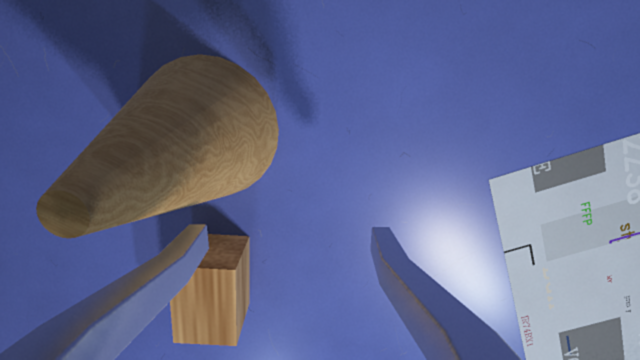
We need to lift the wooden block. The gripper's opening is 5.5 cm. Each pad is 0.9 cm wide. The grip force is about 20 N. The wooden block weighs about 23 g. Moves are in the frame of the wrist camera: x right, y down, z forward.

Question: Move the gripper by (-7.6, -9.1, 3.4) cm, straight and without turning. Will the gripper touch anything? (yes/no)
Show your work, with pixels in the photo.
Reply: Path of the gripper's tip: (289, 238) to (119, 14)
Height above the table: 5.8 cm to -0.2 cm
After 0.7 cm, a finger hits the wooden cone at (178, 208).
Answer: yes

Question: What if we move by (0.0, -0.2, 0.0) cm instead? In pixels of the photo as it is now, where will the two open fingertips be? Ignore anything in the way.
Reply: (207, 232) and (371, 234)

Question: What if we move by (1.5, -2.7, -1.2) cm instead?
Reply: (245, 156) and (426, 158)

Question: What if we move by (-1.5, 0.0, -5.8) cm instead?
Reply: (20, 290) and (334, 294)

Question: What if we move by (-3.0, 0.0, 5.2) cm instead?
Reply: (178, 220) and (292, 221)

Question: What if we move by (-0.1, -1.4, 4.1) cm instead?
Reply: (233, 192) and (354, 193)

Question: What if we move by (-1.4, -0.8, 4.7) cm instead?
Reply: (210, 203) and (327, 204)
